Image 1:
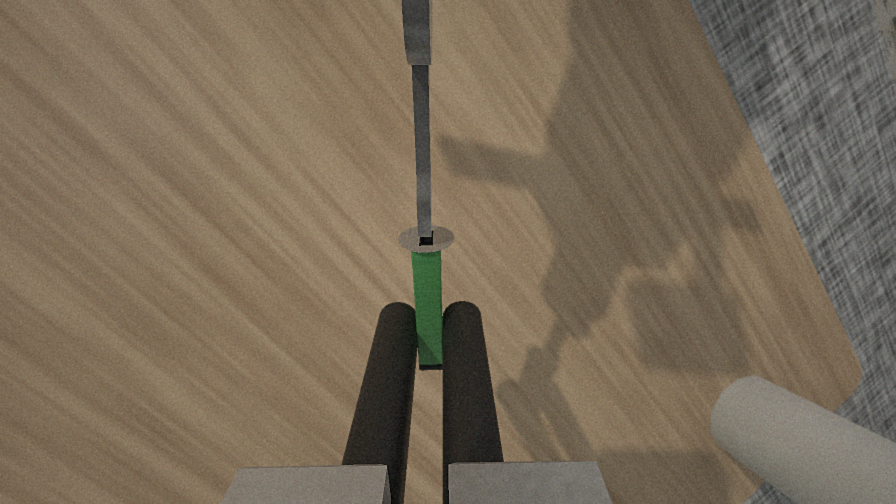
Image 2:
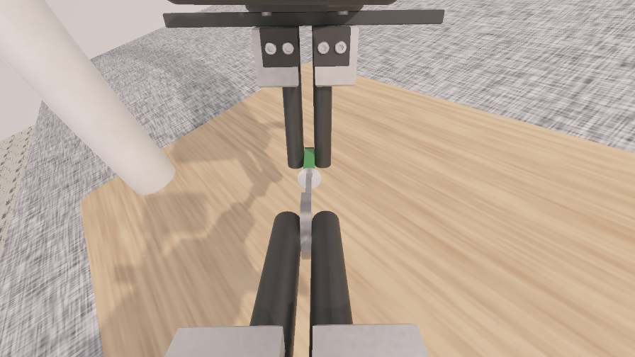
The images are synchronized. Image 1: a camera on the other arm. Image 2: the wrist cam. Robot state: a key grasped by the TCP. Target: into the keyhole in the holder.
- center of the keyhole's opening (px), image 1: [426, 238]
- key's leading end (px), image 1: [425, 234]
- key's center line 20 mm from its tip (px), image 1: [422, 142]
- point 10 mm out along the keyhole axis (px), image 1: [424, 196]
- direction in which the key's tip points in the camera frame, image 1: [-0.01, 0.86, 0.51]
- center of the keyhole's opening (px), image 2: [309, 178]
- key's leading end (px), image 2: [309, 175]
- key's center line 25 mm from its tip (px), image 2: [308, 198]
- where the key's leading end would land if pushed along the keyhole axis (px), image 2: [309, 173]
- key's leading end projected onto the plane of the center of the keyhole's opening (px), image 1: [425, 245]
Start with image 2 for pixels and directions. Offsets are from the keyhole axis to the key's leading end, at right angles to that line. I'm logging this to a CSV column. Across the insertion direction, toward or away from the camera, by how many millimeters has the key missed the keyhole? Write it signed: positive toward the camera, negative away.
3.1
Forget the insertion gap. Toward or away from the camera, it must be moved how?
Away from the camera
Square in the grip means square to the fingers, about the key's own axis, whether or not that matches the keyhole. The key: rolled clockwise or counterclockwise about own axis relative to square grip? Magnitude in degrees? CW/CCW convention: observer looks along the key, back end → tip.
0°
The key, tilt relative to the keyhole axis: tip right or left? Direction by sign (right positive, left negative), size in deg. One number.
1
